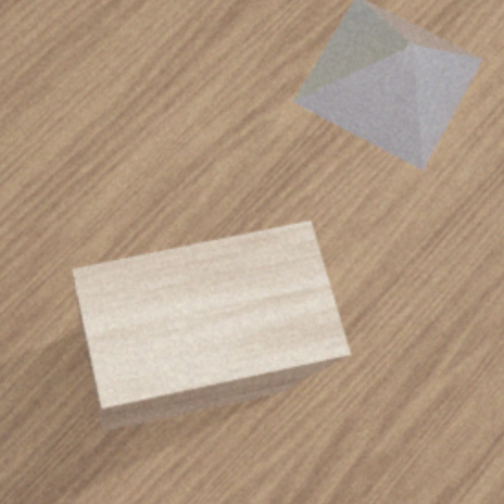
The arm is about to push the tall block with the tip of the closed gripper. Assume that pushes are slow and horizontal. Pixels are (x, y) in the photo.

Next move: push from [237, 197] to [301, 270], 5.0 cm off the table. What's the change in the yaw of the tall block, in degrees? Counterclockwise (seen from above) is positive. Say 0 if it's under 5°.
-24
